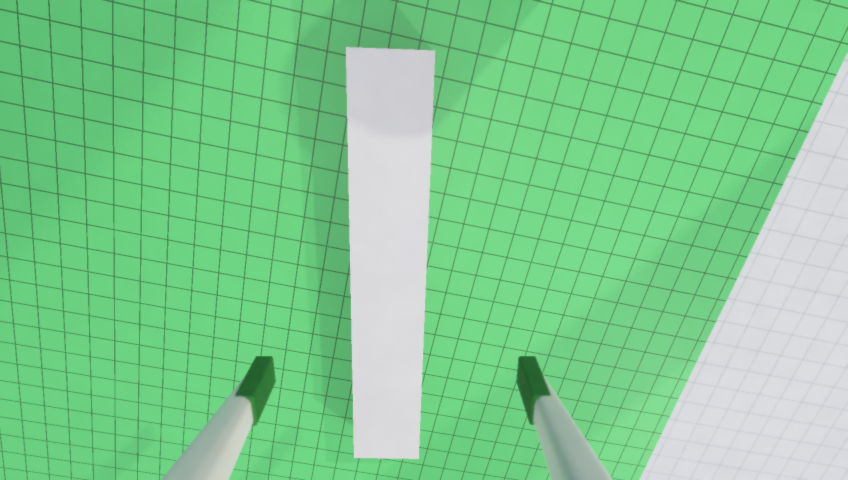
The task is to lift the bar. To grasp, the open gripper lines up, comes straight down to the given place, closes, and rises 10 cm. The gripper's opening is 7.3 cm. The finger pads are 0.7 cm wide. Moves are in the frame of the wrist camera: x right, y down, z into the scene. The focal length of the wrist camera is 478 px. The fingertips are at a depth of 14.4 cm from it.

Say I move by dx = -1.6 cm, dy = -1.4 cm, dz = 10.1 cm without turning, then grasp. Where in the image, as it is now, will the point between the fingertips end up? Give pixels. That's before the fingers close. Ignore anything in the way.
(377, 288)

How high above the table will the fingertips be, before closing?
0.7 cm

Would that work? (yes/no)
yes
